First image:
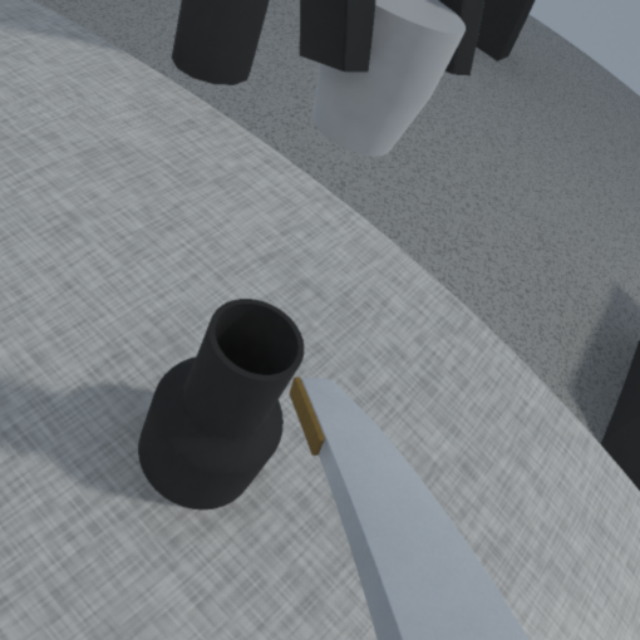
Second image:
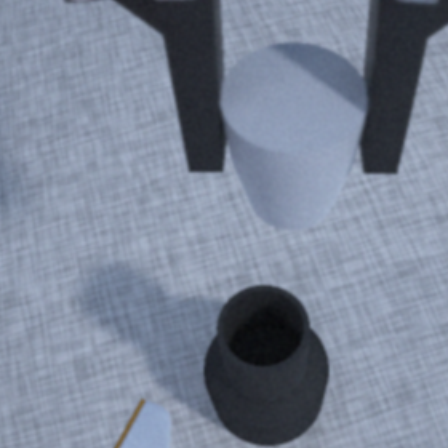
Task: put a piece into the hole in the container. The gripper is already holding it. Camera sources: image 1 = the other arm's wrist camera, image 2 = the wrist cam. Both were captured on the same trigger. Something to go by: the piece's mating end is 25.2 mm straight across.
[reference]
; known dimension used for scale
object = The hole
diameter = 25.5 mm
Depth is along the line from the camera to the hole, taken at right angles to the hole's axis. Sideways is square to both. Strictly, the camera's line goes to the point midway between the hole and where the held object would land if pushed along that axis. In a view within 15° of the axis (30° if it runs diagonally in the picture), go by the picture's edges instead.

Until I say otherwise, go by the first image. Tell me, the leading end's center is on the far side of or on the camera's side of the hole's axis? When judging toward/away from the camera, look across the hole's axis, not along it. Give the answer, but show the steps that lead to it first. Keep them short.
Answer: The first image: leading end at [352, 129], hole at [257, 337]
The second image: leading end at [291, 192], hole at [263, 327]
Let g be the gap along the axis, d the offset away from the first image's camera, and s the offset to the right in the first image
s ≈ -0.2 mm
In the first image it looks 52.4 mm out along the axis: 0.66 g + 0.75 d = 52.4
In the second image it looks 8.3 mm across the axis (right is positive): 0.83 d + 0.56 s = 8.3
Solving: g = 67.9 mm, d = 10.1 mm
=> far side

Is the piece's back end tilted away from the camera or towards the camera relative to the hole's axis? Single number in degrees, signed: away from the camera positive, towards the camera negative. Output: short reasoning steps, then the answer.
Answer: If it were straight, the piece would be seen about 62° from end-on
It's seen about 62° from end-on
Its back end leans 62 - 62 = 0°
=> 0
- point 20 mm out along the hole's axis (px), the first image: [279, 293]
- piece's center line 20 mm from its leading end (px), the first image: [383, 54]
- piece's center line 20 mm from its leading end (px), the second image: [293, 138]
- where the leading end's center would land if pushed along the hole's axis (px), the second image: [288, 308]
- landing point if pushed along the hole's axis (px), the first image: [268, 314]
